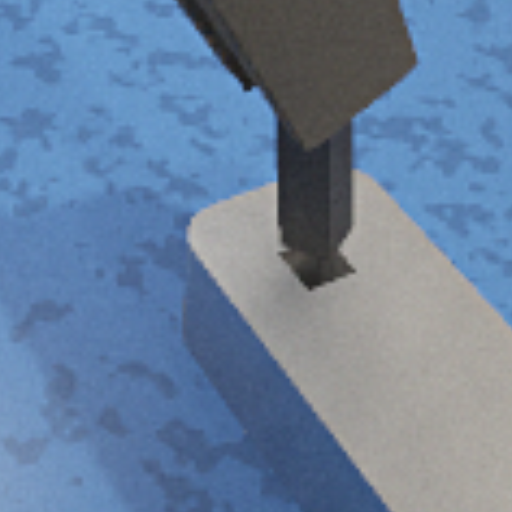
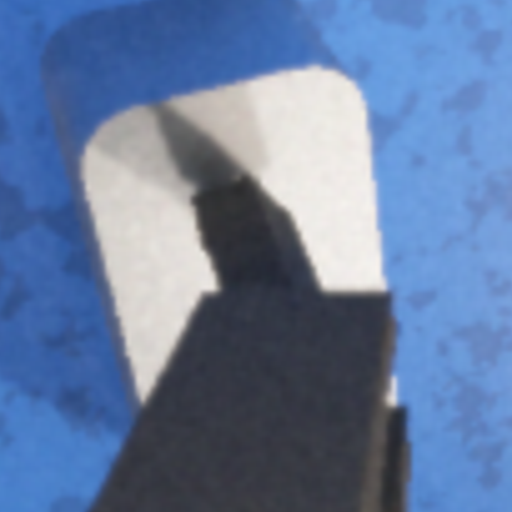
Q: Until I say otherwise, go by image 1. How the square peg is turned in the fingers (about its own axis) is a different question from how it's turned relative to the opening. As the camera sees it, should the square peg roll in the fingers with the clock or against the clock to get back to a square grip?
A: with the clock

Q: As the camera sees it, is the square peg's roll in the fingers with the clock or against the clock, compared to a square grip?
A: against the clock

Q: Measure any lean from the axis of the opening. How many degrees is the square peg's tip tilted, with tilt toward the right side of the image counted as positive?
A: 6°

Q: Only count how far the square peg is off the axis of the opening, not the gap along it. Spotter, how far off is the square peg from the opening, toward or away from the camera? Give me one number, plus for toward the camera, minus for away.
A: -2 mm

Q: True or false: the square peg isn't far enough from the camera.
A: False

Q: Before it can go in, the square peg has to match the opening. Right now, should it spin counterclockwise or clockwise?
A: clockwise

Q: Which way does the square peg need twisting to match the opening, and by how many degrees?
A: Clockwise, 31°
